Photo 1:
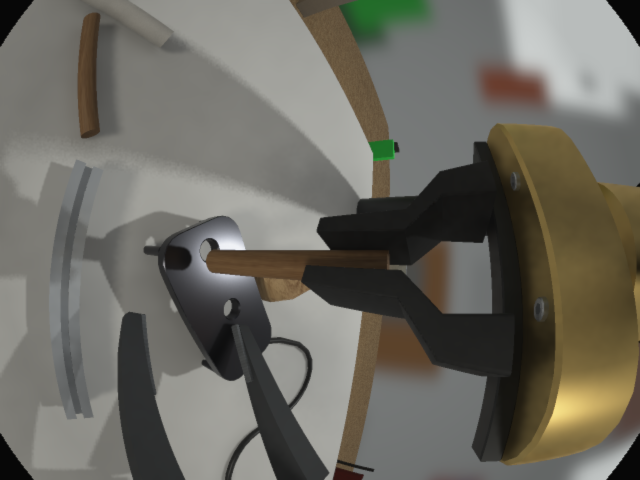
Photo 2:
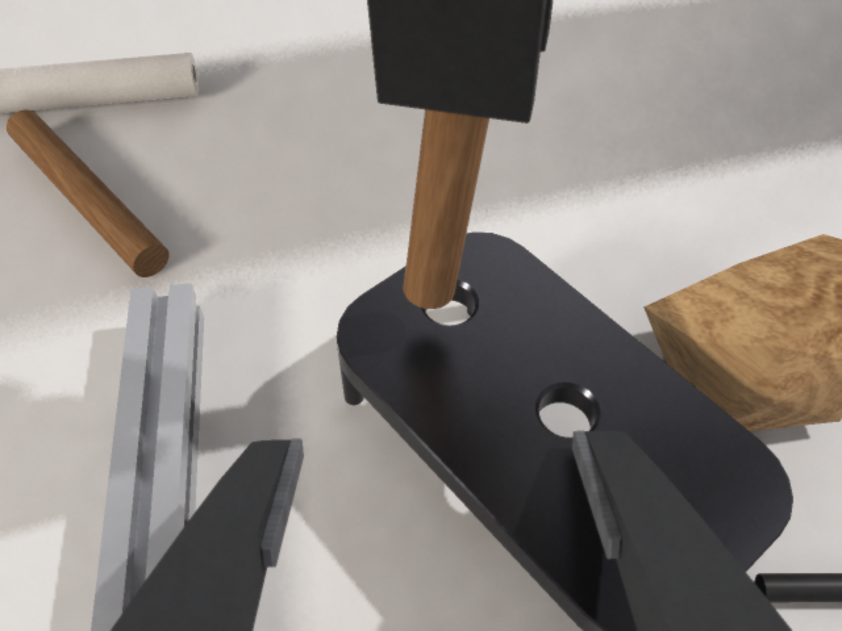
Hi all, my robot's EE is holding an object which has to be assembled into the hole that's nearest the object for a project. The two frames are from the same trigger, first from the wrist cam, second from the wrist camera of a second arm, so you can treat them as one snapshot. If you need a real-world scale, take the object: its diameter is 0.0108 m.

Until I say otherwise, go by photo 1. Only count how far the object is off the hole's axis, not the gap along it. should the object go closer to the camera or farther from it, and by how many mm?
farther from the camera, 6.0 mm
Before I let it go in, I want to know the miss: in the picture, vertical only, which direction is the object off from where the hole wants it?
Down
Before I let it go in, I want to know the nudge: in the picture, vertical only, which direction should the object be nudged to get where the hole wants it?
Up
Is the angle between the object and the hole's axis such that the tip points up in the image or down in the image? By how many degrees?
Down, 1°
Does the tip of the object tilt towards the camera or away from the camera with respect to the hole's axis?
Towards
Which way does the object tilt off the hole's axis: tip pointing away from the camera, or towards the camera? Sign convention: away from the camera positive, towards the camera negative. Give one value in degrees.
-6
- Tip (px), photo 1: [214, 261]
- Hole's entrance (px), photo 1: [210, 250]
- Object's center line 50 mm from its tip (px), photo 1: [316, 265]
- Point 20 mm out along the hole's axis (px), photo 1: [235, 252]
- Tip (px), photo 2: [428, 289]
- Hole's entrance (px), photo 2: [449, 301]
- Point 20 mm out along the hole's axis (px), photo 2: [453, 242]
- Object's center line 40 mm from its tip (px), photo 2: [453, 136]
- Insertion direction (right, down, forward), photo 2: [-0.01, 0.59, 0.81]
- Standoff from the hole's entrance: 12.3 mm
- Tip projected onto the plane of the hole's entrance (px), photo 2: [428, 323]
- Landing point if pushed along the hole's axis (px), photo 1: [200, 259]
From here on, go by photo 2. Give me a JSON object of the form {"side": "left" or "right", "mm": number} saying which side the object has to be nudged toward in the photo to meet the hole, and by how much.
{"side": "right", "mm": 4.6}
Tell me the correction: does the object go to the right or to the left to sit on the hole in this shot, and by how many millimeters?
To the right, 4.6 millimeters
